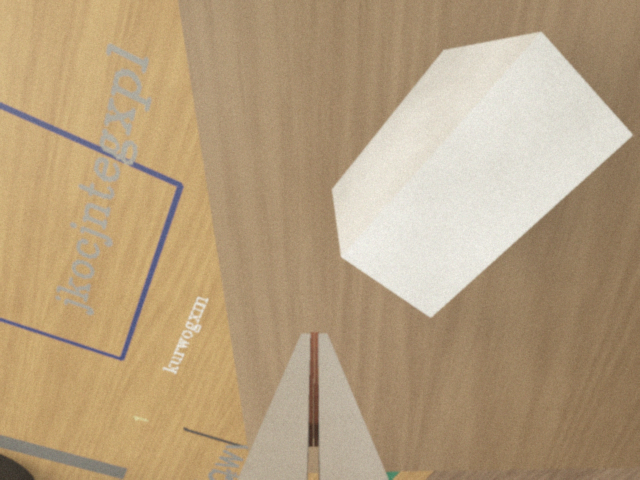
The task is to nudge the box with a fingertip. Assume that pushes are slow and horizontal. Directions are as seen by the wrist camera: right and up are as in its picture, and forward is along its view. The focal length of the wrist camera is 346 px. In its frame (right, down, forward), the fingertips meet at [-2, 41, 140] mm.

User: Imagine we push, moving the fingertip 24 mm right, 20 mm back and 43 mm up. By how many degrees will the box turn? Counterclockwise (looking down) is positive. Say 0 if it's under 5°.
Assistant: -9

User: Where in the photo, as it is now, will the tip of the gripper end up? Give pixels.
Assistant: [382, 234]

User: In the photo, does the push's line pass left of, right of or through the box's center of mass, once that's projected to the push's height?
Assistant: Left of it

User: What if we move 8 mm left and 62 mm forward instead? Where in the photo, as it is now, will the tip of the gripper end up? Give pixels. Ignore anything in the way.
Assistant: [301, 310]

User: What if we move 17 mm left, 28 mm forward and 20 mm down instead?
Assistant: [280, 366]
